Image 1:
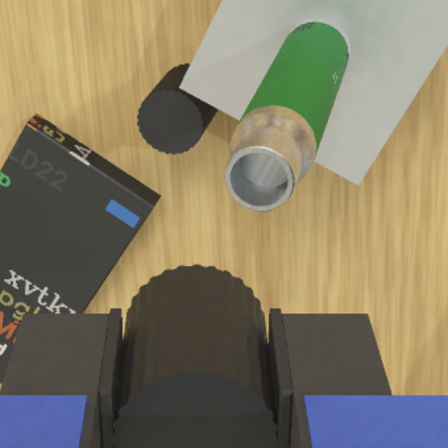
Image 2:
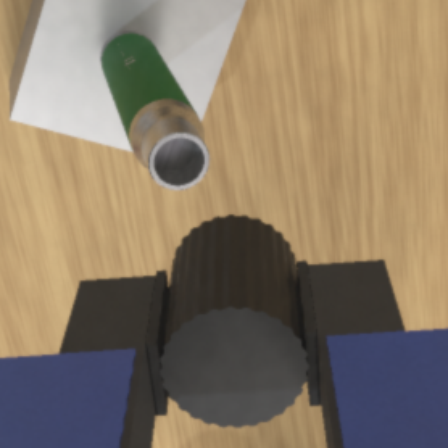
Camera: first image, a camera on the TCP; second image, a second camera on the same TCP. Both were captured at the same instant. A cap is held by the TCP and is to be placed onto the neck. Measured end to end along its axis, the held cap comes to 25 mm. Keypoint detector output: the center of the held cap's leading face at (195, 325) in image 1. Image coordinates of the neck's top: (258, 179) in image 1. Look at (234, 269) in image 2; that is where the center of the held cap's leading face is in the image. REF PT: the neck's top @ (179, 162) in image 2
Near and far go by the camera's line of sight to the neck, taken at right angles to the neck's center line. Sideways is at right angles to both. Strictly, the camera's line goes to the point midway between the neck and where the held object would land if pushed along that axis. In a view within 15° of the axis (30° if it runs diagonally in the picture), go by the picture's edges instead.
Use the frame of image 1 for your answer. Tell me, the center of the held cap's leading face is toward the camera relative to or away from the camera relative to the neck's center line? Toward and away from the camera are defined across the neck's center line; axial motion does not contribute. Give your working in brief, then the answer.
Image 1: leading end at (195, 325), neck at (258, 179)
Image 2: leading end at (234, 269), neck at (179, 162)
Let g be the gap along the axis, d the offset away from image 1's camera, and s the offset to the right in image 1
s ≈ 0.3 mm
In image 1 it looks 22.0 mm out along the axis: 0.44 g + 0.9 d = 22.0
In image 2 it looks 18.7 mm out along the axis: 0.41 g - 0.72 d - 0.57 s = 18.7
Solving: g = 47.9 mm, d = 1.0 mm
So: Away

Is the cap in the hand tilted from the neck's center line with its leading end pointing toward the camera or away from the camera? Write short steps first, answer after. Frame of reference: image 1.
Leading end at (195, 325)
20 mm back along its center line: (195, 413)
If it were straight, that would be at (156, 412)
The difference has a component of 12.5 px toward the camera
At about 6.46 px/mm, that's 12.5 / 6.46 = 1.9 mm
Its rear end leans asin(1.9 / 20) = 5° that way, so its leading end points away from the camera
So: Away

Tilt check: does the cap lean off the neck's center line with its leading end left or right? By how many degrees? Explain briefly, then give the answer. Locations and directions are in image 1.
Leading end at (195, 325)
20 mm back along its center line: (195, 413)
If it were straight, that would be at (156, 412)
The difference has a component of 35.7 px right
At about 8.3 px/mm, that's 35.7 / 8.3 = 4.3 mm
Its rear end leans asin(4.3 / 20) = 12° that way, so its leading end points left
So: Left, 12 degrees
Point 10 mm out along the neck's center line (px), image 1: (248, 203)
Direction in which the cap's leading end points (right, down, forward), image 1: [0.00, -0.44, 0.90]
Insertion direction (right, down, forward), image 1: [0.24, -0.44, 0.87]
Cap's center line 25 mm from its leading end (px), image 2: (234, 368)
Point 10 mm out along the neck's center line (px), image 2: (188, 180)
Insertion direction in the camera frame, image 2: [-0.23, -0.39, 0.89]
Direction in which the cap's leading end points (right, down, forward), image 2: [0.00, -0.44, 0.90]
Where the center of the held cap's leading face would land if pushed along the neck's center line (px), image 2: (179, 157)
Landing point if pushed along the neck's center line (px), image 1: (258, 184)
